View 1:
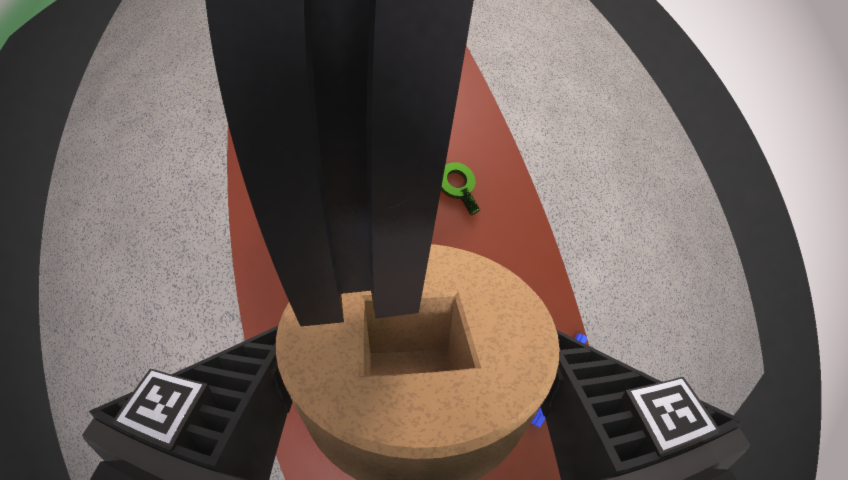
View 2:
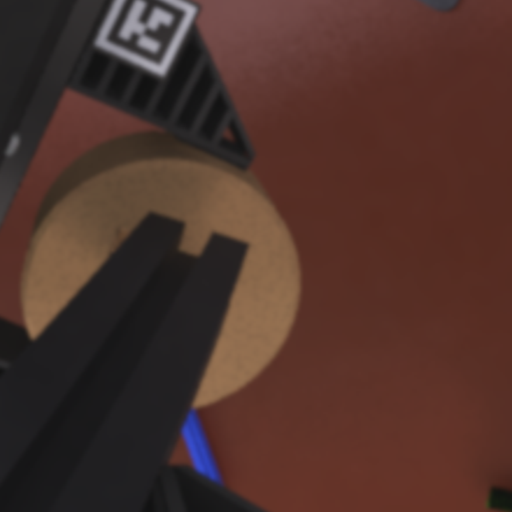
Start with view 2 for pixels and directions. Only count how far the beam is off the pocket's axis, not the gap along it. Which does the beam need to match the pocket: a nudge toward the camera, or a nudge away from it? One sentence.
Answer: It needs a nudge away from the camera.

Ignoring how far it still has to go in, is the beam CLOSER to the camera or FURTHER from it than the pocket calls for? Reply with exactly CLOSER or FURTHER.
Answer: CLOSER

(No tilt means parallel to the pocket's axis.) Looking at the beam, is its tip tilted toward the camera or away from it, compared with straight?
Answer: away

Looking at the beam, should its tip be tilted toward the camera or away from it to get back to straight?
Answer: toward

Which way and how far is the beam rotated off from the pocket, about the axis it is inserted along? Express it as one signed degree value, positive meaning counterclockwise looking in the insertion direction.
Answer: +7°

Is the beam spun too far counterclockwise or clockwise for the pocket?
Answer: Counterclockwise

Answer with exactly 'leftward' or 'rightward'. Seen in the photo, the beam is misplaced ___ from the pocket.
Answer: rightward

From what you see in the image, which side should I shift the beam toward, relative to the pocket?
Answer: The left

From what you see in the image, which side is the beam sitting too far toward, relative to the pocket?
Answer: The right

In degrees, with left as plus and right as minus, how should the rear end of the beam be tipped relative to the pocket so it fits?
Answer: -16°

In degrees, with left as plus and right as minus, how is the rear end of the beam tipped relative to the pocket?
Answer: +16°
